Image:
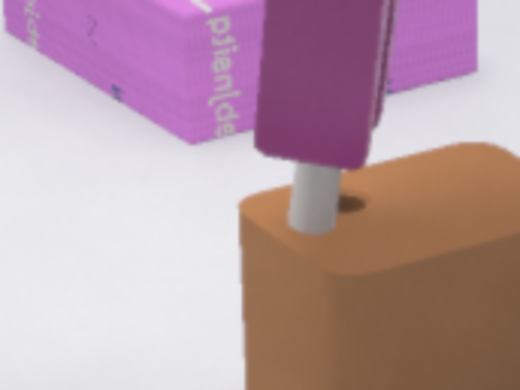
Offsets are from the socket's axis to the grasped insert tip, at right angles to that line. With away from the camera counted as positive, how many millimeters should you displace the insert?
8.9 mm
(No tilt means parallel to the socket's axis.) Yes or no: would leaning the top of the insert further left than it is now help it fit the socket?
yes
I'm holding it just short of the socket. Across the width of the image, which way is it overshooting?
To the left.
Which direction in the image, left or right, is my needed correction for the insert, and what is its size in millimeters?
Right, 4.2 mm
